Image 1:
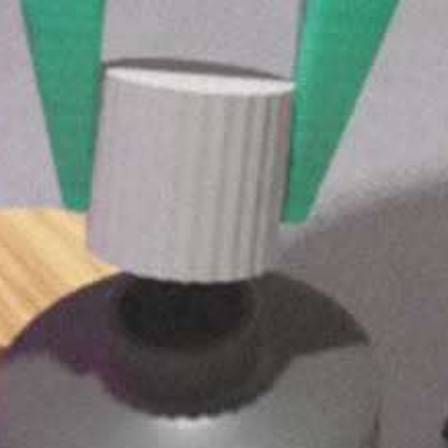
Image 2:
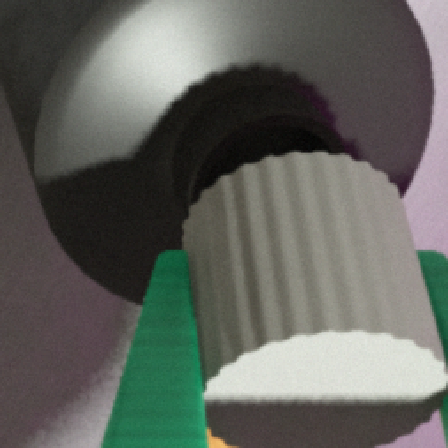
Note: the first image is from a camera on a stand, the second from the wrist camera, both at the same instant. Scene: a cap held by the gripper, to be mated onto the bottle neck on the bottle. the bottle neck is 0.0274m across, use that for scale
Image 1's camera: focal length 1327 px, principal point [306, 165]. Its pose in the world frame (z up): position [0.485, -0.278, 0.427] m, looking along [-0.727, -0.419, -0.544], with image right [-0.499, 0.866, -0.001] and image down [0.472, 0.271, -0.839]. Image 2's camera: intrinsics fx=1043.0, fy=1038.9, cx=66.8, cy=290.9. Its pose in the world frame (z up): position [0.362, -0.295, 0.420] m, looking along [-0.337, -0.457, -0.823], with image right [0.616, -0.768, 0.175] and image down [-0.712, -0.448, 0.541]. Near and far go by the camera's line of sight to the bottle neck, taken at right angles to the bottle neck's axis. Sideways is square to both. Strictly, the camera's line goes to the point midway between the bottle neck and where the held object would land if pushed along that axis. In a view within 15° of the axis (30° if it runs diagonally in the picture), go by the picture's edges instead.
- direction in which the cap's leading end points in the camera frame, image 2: [0.00, -0.79, 0.61]
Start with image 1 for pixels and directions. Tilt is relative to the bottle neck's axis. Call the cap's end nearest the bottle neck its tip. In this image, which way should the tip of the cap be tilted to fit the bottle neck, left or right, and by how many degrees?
Right, 9 degrees
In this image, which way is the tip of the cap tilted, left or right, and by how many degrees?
Left, 9 degrees
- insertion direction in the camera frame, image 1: [0.00, 0.84, 0.54]
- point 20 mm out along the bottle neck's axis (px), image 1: [175, 210]
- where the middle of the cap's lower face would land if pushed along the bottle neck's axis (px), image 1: [184, 301]
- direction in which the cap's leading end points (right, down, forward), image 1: [-0.11, 0.97, 0.22]
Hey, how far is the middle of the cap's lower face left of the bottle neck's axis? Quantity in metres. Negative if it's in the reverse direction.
0.000
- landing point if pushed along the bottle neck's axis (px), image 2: [267, 195]
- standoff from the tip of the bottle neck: 0.011 m
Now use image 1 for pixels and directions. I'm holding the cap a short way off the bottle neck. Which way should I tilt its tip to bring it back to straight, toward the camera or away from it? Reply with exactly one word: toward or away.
away
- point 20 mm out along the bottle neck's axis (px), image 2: [317, 254]
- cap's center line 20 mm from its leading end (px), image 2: [310, 336]
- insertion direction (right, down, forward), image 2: [-0.17, -0.54, 0.82]
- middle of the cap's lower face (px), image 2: [291, 228]
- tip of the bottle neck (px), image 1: [182, 304]
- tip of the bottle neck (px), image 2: [271, 190]
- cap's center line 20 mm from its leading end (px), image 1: [192, 137]
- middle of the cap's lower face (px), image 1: [181, 251]
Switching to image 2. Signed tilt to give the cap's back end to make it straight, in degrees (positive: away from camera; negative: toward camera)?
-10°
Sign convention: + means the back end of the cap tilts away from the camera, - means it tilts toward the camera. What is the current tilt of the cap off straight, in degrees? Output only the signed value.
+10
